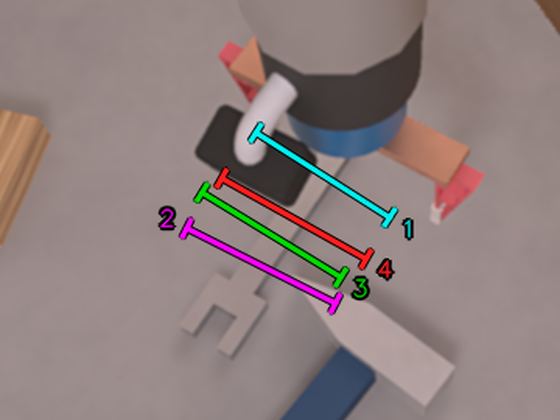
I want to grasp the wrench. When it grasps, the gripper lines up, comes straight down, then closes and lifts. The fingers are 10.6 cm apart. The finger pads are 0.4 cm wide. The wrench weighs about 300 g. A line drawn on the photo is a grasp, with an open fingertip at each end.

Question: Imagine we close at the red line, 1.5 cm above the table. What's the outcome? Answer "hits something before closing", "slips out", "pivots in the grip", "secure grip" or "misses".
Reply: misses
